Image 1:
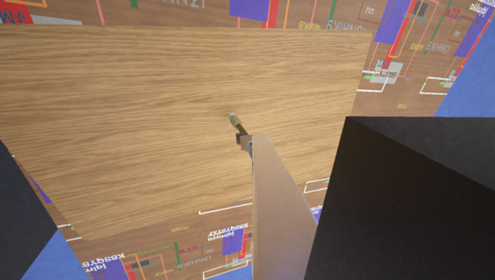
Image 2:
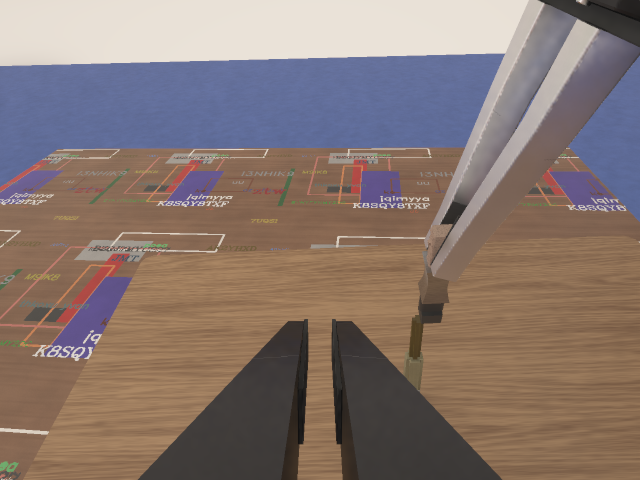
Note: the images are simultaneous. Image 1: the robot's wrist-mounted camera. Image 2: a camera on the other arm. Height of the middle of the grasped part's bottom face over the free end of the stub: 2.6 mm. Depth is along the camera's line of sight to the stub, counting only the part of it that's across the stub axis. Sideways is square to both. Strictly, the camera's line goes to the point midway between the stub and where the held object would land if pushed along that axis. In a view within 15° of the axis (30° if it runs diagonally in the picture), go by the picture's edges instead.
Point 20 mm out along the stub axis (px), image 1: [251, 143]
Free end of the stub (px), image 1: [245, 135]
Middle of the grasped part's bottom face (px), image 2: [429, 315]

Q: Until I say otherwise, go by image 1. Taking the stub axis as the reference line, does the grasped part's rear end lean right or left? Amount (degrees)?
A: Right, 8°

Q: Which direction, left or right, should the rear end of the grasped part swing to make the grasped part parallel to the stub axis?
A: Left
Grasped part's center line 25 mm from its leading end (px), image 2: [433, 290]
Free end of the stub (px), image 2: [418, 318]
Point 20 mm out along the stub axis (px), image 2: [420, 294]
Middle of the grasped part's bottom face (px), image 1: [241, 137]
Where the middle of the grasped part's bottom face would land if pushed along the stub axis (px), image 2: [428, 318]

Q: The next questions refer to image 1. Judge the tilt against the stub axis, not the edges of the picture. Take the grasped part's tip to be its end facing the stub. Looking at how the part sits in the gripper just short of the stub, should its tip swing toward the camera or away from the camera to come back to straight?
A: Its tip should swing 10° toward the camera.

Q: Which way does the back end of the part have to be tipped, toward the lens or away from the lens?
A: Away from the lens
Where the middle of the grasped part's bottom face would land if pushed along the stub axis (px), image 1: [240, 136]
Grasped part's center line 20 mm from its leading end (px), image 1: [246, 141]

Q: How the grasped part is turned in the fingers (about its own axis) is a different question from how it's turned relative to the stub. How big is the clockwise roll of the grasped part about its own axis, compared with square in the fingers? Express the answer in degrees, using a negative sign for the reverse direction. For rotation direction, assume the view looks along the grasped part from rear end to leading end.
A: -2
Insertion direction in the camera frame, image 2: [0.04, 0.83, 0.55]

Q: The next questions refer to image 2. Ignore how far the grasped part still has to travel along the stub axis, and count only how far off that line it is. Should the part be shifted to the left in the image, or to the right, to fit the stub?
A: It should be shifted to the left.

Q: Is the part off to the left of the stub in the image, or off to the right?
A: It's off to the right.
